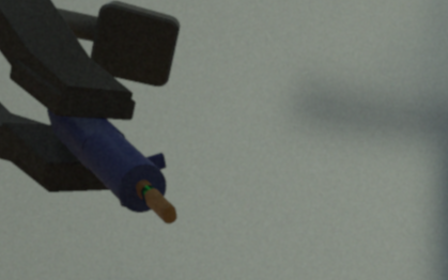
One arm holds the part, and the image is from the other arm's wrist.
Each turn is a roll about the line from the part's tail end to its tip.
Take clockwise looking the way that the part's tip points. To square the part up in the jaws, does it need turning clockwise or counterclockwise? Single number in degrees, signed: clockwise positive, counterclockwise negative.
-22

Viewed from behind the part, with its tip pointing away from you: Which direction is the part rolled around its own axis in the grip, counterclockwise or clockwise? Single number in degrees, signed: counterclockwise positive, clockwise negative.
-22

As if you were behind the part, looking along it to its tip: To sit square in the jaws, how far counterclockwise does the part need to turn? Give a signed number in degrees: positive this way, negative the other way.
22
